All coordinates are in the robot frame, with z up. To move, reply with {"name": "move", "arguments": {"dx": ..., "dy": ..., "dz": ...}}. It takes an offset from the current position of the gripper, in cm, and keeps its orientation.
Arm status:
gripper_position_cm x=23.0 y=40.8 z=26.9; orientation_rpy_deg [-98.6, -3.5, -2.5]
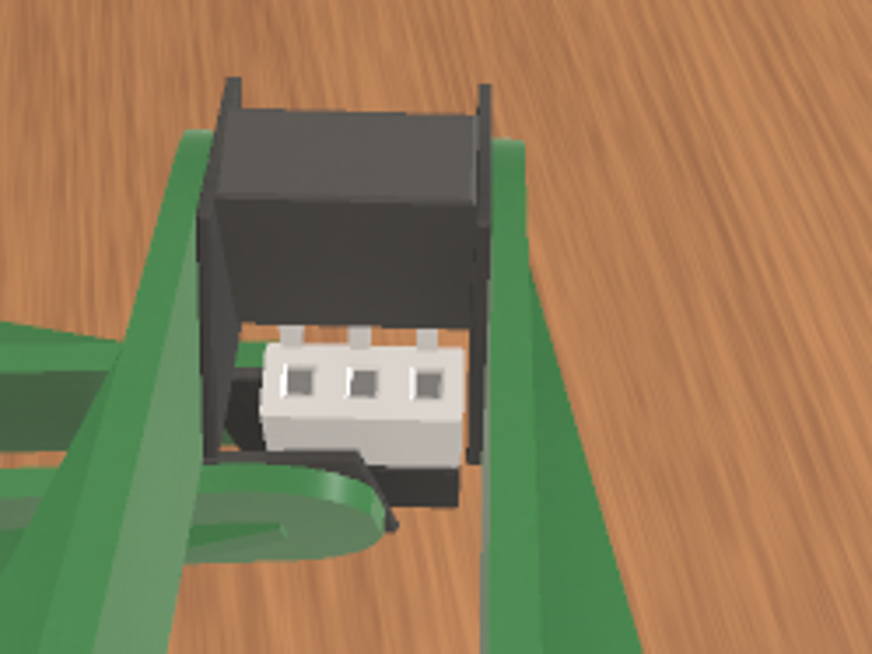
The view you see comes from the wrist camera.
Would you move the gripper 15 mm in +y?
{"name": "move", "arguments": {"dx": 0.0, "dy": 1.5, "dz": 0.0}}
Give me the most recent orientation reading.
[-98.6, -3.5, -2.5]
